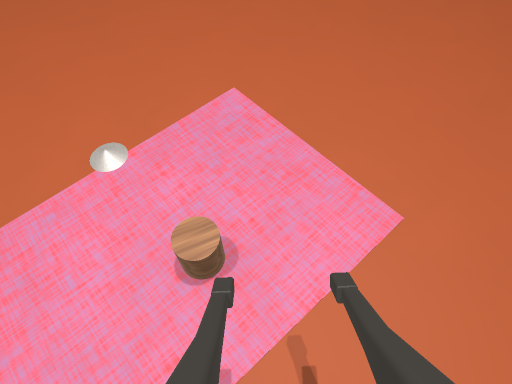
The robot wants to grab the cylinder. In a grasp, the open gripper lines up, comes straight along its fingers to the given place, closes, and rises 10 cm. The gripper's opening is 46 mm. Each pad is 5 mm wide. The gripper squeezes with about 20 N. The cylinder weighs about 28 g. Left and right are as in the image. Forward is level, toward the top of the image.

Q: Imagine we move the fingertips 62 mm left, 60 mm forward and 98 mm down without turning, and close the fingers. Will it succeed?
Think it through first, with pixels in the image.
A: Open fingertips: (169, 253) and (226, 251)
Their height above the table: 26 mm
Way in: clear.
The fingers overlap it by 20 mm from their tips.
Width at the pads: 37 mm
Once gripped, the pads press on it about 10° from head-on.
Weight: about 28 g
Center of mass: (199, 248)
The pads can hold that.
Answer: Yes

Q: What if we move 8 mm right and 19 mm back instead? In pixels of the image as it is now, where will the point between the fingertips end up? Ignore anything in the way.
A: (301, 324)

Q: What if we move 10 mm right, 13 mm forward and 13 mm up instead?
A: (302, 246)

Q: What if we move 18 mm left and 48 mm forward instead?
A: (246, 199)

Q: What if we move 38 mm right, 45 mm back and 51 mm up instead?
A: (425, 373)

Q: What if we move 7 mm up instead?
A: (282, 277)

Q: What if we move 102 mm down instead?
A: (277, 330)

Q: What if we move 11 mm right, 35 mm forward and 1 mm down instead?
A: (300, 220)

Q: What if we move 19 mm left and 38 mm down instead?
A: (246, 305)
